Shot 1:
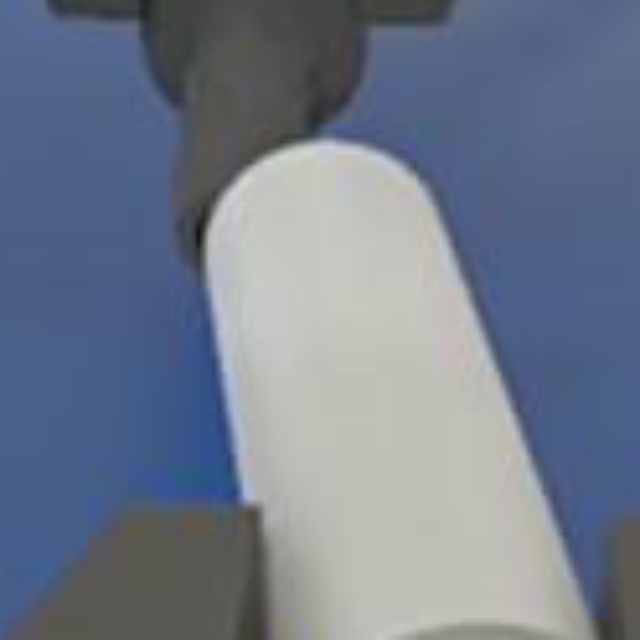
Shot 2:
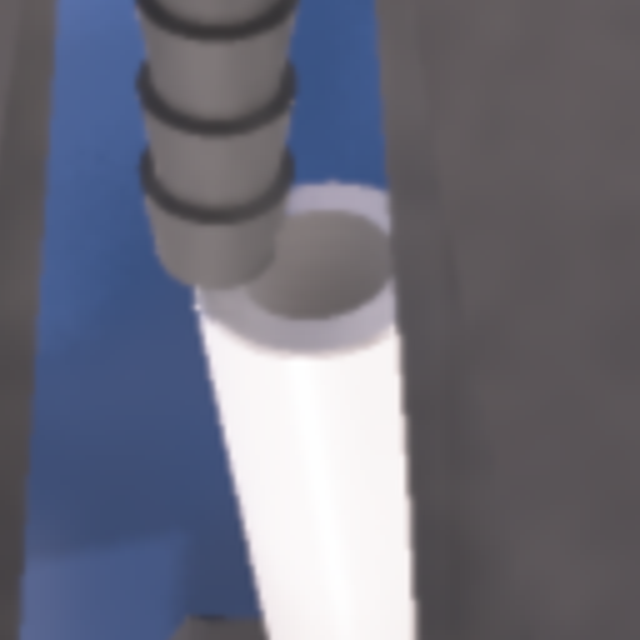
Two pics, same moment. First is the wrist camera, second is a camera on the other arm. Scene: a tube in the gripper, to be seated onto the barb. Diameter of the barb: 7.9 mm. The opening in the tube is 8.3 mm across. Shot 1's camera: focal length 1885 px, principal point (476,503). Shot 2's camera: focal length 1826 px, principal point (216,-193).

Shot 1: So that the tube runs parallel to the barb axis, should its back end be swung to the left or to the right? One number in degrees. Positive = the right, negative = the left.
-8

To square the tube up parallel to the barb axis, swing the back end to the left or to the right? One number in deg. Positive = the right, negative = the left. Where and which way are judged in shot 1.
-8

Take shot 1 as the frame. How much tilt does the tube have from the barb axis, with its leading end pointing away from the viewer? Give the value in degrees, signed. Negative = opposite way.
5

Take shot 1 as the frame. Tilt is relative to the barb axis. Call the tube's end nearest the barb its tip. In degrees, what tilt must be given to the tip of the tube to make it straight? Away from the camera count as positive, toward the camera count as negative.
-5°

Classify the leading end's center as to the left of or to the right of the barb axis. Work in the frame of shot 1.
right

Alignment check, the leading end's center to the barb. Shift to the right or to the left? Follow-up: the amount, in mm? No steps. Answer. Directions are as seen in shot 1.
left, 5.2 mm

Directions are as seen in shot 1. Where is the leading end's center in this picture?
(323,249)

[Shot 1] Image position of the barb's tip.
(230,237)

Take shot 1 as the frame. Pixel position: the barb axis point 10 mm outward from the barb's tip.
(217,340)

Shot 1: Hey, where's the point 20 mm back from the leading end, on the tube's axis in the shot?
(377,449)

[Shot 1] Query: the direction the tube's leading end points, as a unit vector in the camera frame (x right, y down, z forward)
[-0.19, -0.58, 0.79]

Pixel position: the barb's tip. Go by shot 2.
(216,245)

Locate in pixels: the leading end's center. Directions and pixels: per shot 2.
(317,263)

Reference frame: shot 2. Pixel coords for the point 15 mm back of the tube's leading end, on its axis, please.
(351,463)

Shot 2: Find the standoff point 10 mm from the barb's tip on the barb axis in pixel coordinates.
(216,374)

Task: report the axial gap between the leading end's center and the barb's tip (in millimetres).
1.2 mm

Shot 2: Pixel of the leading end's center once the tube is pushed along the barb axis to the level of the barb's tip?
(318,246)

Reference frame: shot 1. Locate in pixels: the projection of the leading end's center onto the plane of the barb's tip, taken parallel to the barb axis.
(324,237)
